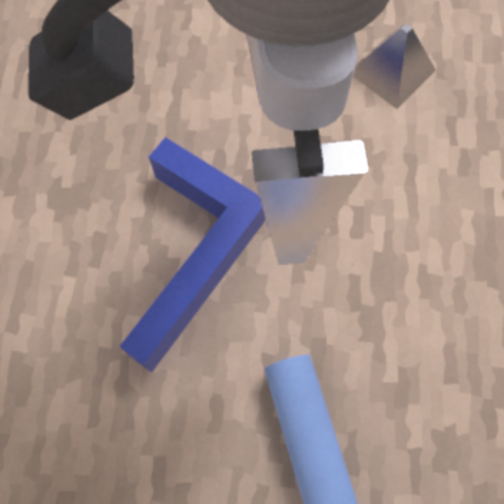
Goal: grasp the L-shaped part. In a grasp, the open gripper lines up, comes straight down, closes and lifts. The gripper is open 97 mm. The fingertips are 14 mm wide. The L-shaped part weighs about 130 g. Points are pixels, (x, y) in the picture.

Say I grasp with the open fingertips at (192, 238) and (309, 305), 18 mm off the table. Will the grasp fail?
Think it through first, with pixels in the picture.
Way in: clear.
The fingers overlap it by 16 mm from their tips.
Width at the pads: 20 mm
Once gripped, the pads press on it head-on.
Weight: about 130 g
Center of mass: (198, 244), 16 mm horizontally from the middle of where it's gripped
The pads can hold that.
Answer: No
